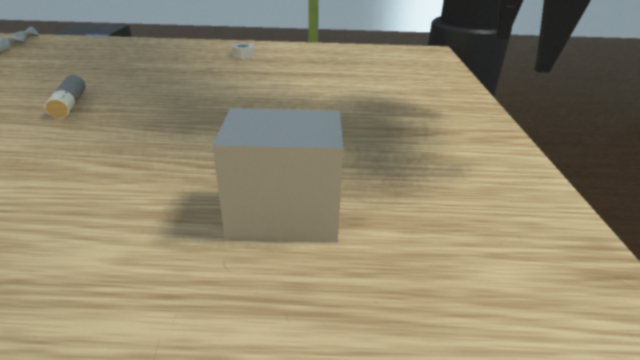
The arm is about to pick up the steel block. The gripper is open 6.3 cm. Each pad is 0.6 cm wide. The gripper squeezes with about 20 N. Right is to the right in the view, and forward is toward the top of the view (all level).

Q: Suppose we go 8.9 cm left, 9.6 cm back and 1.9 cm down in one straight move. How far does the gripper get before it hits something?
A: All the way
